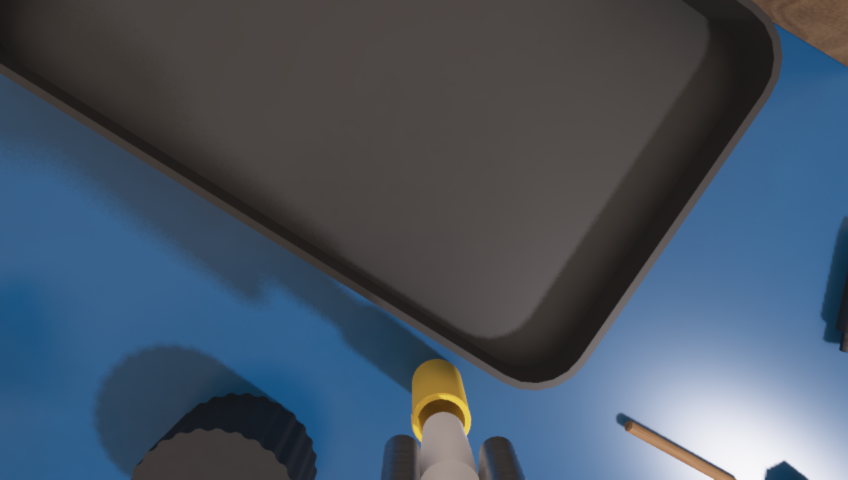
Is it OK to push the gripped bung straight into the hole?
Yes. It's lined up and straight, so push it straight in.
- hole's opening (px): (441, 422)
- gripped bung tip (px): (443, 431)
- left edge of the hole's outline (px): (417, 424)
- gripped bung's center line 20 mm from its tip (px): (448, 474)
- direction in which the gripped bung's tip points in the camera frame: [-0.02, -0.11, 0.99]
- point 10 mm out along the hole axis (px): (443, 439)
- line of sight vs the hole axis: 28°
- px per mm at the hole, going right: 3.4
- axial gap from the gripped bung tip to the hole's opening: 6 mm
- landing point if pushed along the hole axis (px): (442, 422)
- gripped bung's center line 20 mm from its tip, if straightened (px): (448, 474)
